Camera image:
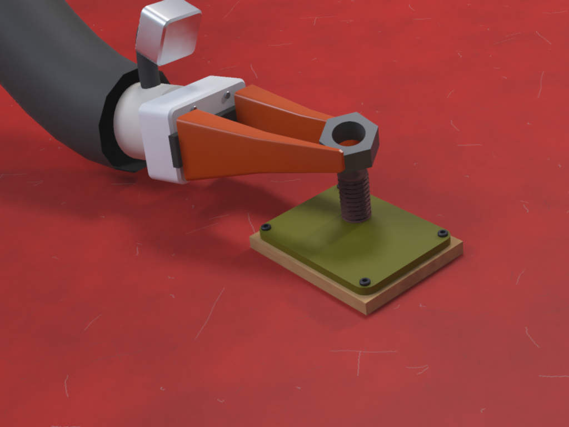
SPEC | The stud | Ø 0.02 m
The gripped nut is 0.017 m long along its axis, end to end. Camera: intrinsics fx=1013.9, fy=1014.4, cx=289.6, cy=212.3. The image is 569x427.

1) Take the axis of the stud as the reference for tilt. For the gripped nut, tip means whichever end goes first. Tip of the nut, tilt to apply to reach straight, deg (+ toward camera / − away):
19.9°
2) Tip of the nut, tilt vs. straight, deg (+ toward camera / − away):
-19.9°
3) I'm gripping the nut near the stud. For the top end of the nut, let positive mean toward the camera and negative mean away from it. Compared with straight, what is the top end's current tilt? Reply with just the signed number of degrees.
19.9
